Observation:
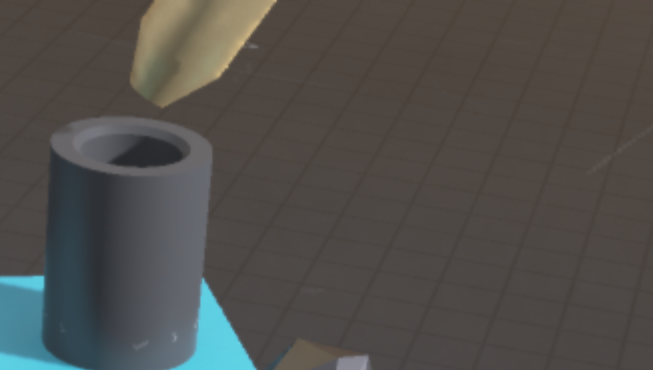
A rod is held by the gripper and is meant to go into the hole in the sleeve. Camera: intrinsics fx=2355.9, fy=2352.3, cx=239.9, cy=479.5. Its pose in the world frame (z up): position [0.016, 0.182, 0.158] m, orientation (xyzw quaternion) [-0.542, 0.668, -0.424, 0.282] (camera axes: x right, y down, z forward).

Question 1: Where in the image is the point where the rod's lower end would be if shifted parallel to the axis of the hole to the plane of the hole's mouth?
[143, 144]

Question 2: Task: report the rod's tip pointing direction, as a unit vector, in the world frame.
[0.09, 0.52, -0.85]

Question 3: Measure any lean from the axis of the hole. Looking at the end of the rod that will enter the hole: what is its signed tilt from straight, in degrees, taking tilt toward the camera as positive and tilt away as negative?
3°

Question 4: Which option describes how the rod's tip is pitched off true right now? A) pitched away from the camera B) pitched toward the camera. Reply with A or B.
B

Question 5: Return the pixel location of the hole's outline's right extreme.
[183, 149]

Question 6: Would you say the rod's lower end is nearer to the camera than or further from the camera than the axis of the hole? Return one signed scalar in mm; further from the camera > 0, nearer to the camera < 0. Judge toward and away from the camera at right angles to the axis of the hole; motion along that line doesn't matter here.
1

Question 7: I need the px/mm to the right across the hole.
7.0

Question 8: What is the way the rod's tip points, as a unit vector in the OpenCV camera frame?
[-0.59, 0.73, 0.35]

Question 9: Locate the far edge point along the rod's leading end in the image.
[147, 86]

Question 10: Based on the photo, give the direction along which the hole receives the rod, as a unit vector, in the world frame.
[0.00, 0.00, -1.00]

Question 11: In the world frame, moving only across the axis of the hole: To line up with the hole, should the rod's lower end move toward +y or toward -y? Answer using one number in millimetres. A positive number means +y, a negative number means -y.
2

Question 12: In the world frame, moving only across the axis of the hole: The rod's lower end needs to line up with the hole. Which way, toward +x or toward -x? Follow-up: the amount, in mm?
0 mm

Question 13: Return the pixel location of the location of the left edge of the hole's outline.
[80, 141]

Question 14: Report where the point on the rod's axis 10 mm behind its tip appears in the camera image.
[188, 37]

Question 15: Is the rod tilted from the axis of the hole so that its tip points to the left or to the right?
Left

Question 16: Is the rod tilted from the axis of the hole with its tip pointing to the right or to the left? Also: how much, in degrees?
Left, 31°

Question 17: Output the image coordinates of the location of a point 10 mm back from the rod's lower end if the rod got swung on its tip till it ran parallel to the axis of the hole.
[152, 25]

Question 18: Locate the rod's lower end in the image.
[147, 93]

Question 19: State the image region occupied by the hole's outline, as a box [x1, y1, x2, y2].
[80, 127, 183, 164]

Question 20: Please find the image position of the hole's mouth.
[131, 145]
